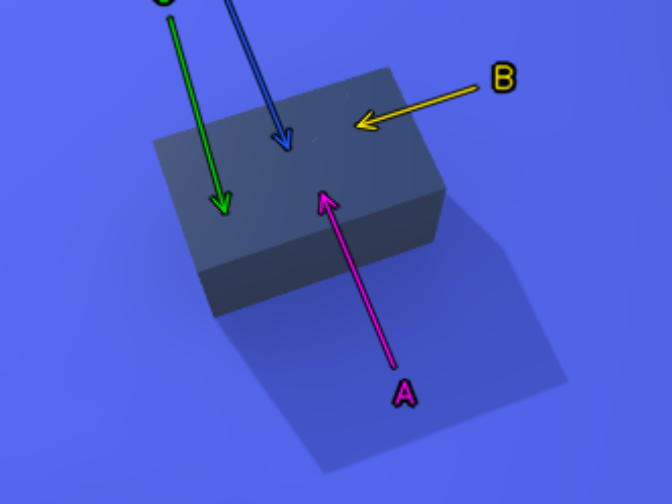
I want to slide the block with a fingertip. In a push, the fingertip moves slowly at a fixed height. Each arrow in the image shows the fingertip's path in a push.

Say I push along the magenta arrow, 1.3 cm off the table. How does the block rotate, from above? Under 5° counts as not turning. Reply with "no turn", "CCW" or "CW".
CCW
